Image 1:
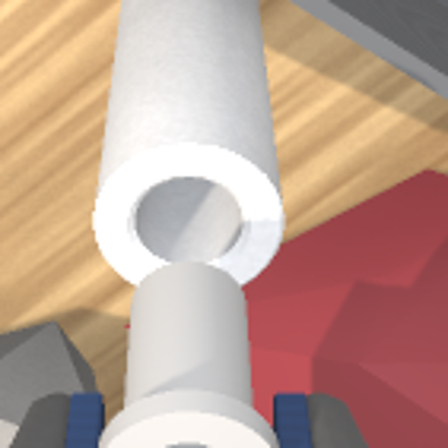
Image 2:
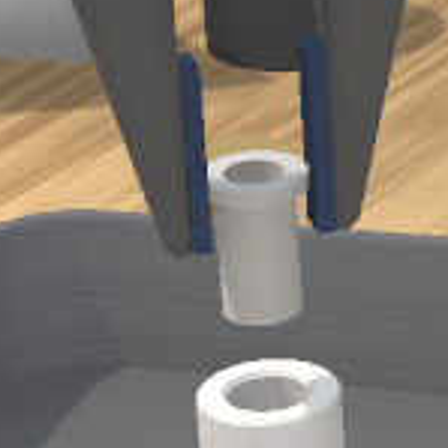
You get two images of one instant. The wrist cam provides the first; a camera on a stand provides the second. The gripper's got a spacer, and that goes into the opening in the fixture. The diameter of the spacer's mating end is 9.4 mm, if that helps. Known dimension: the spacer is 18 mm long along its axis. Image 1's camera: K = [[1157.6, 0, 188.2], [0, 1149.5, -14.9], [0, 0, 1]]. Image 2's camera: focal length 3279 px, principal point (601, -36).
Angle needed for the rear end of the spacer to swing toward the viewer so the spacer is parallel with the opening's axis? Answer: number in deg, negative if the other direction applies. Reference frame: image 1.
0
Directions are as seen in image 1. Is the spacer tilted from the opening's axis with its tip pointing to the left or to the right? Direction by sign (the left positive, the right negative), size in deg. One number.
0
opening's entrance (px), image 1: (188, 226)
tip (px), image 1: (188, 307)
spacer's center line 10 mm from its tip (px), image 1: (188, 397)
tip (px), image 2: (262, 308)
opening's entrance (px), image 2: (268, 390)
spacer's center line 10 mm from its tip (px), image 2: (257, 231)
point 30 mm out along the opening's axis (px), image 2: (252, 160)
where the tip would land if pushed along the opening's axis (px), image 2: (268, 389)
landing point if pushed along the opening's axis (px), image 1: (188, 226)
